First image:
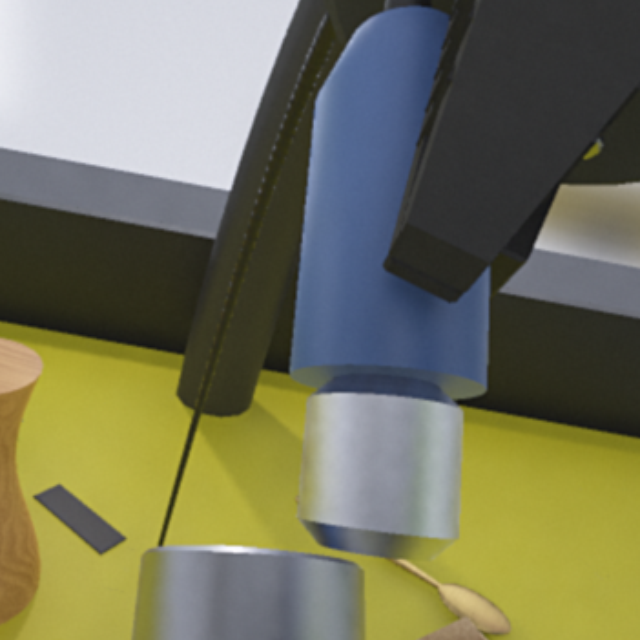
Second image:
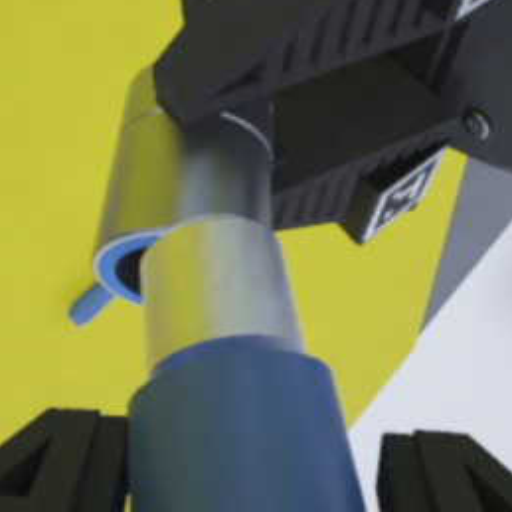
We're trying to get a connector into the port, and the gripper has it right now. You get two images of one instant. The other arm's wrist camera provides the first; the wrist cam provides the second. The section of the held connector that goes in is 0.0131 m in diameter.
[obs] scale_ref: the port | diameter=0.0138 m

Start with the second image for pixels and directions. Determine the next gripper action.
Tilt the connector's tail end 11.6° left and 3.4° away from the camera, pivoting on its tip. Shift the connector 2.6 mm left and 10.0 mm away from the camera. Then push it straight in.
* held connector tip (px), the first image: (373, 551)
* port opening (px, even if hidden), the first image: (251, 559)
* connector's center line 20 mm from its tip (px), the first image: (388, 318)
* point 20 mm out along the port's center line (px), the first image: (261, 348)
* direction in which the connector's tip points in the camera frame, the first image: [-0.12, 0.97, -0.22]
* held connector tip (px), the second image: (209, 241)
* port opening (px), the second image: (179, 277)
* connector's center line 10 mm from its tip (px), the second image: (224, 347)
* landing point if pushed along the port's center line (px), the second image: (209, 231)
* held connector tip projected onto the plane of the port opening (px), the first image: (374, 565)

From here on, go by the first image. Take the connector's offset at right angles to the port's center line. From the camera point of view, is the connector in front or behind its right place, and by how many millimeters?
In front, 1.7 mm

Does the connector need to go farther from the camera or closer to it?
Farther from the camera, by 1.7 mm.
